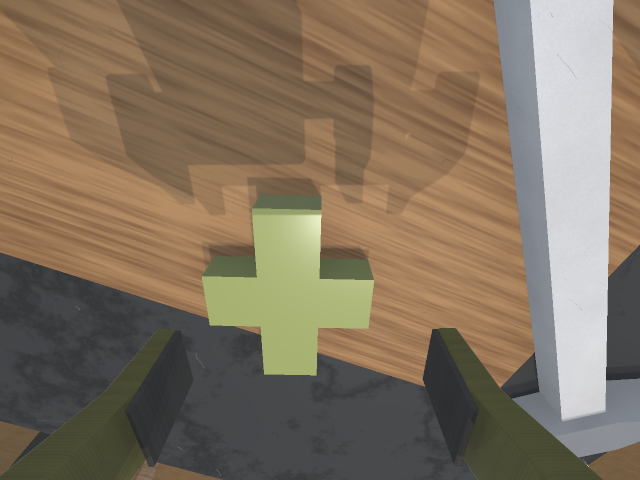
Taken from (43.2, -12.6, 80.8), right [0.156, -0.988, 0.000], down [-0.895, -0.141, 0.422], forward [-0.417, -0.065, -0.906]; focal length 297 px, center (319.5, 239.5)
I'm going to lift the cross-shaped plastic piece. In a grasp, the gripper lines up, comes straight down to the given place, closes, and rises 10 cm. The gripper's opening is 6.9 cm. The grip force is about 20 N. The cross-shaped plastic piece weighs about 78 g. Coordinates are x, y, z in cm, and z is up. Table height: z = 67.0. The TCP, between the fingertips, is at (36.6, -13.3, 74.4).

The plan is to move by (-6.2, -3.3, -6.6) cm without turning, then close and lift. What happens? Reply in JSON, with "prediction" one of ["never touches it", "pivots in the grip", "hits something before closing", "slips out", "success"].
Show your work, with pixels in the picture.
Open fingertips: (293, 352) and (411, 351)
Their height above the table: 0.9 cm
Way in: a finger hits the cross-shaped plastic piece at (290, 373).
Answer: {"prediction": "hits something before closing"}

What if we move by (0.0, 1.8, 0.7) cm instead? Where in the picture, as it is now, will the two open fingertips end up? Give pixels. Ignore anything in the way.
(109, 368) and (370, 366)

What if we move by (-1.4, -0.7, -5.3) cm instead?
(248, 291) and (394, 291)

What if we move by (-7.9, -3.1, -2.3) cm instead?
(279, 446) and (423, 446)

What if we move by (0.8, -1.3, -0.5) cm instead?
(237, 326) and (469, 325)

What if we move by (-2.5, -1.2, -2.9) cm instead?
(246, 349) and (412, 348)

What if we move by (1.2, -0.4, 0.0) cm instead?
(203, 326) and (455, 325)

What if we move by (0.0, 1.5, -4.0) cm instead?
(190, 276) and (359, 275)
